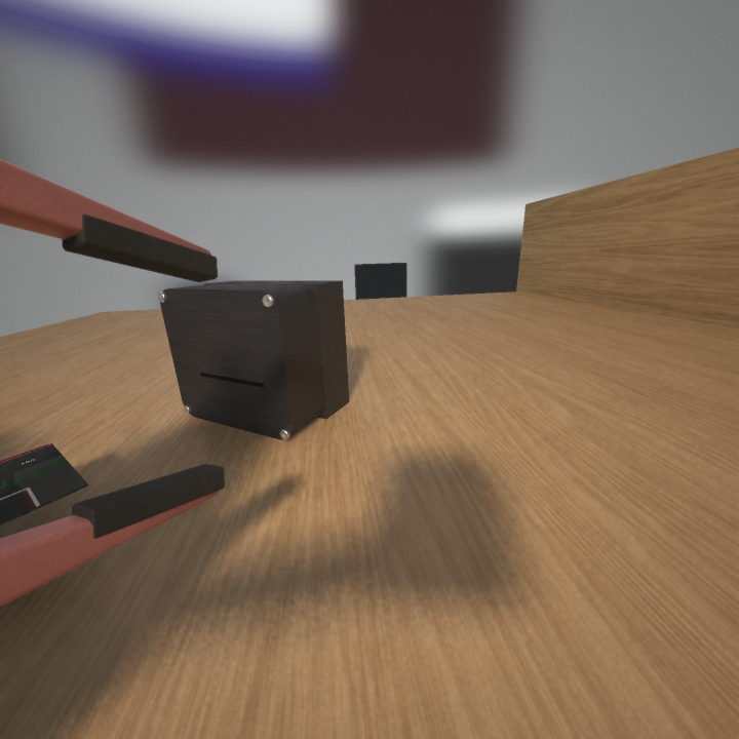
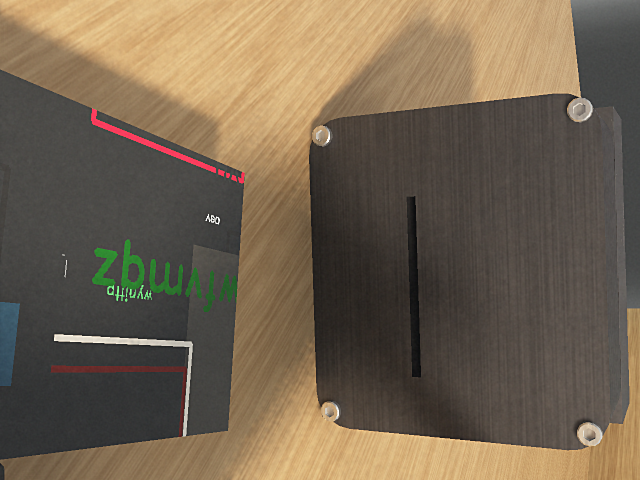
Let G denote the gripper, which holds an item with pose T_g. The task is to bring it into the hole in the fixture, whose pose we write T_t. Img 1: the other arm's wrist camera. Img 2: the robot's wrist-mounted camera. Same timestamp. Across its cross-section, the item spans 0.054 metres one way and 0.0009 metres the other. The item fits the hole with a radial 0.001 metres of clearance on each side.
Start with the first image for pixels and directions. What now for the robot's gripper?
Tilt the item's back end 3° down in the image and 10° closer to the camera, pivoting on its tip. Shift the item 6.6 mm up in the image and 7.3 mm closer to the camera. Then guide it straight in.
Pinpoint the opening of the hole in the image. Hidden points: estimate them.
[230, 379]
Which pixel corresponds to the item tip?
[68, 462]
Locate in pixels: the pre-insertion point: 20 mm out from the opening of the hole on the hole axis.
[203, 390]
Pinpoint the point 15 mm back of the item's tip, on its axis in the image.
[20, 480]
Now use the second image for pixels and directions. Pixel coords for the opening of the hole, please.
[413, 286]
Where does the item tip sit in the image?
[235, 298]
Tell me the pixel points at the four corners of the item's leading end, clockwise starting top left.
[241, 179], [244, 179], [229, 423], [225, 423]
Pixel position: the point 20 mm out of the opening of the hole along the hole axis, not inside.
[390, 292]
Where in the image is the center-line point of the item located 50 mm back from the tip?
[47, 270]
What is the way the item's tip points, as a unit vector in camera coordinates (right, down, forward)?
[0.46, 0.15, 0.87]
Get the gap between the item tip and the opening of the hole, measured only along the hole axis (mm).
86.1 mm
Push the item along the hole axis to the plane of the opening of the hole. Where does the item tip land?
[386, 274]
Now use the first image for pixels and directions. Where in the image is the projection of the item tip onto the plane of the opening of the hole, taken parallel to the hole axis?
[228, 391]
